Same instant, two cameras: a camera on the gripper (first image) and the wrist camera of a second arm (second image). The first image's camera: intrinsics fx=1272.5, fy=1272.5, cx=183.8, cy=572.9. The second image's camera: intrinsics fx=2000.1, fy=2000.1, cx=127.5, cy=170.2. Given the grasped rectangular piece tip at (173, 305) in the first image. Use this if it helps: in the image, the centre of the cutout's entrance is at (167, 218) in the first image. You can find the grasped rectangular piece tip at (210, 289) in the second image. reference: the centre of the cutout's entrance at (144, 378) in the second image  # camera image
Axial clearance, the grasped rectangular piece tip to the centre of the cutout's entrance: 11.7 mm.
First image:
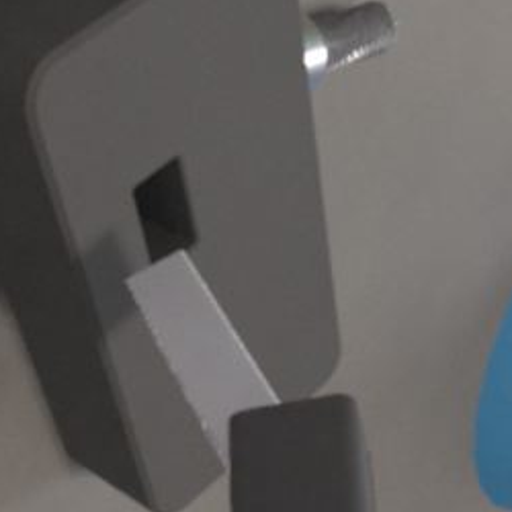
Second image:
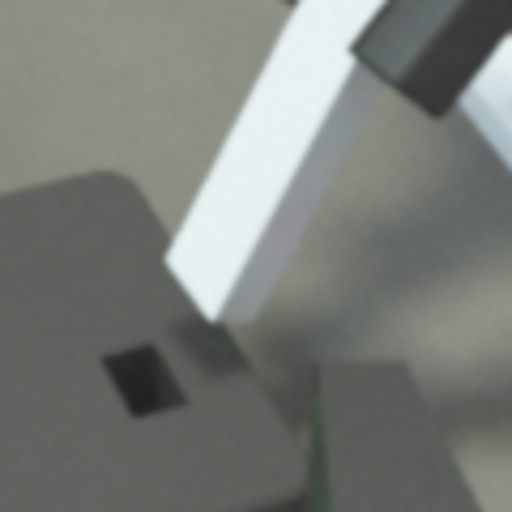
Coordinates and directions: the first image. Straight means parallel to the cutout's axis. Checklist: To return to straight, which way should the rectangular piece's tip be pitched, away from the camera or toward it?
The tip should be pitched 19° toward the camera.
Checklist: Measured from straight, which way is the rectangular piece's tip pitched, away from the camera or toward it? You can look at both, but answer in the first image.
The tip is pitched 19° away from the camera.
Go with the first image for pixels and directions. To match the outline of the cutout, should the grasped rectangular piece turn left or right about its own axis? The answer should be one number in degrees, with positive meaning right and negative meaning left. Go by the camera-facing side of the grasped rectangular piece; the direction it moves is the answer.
8
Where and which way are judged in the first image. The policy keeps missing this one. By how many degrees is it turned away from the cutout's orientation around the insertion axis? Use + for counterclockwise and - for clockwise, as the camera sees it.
8°
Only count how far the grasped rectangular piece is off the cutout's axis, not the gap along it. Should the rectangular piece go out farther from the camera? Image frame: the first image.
Yes
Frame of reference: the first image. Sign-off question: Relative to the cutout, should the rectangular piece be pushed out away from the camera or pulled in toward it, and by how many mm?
Out away from the camera, 5 mm
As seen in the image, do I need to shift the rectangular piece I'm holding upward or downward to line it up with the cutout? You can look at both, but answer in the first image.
upward
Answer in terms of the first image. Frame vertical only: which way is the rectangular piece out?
Toward the bottom
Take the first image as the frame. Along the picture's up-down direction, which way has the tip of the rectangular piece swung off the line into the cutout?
Upward
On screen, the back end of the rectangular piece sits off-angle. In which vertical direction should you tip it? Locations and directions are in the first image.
Up
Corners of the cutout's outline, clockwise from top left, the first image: (133, 190), (179, 155), (198, 243), (155, 277)
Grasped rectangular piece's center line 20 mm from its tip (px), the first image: (227, 398)
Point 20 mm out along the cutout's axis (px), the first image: (279, 271)
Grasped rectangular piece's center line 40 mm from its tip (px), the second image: (336, 55)
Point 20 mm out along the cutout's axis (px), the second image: (139, 269)
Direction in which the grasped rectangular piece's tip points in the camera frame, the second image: [-0.39, 0.79, 0.47]
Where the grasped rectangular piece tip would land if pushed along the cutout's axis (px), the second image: (210, 352)
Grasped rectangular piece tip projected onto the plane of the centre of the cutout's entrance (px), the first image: (111, 272)
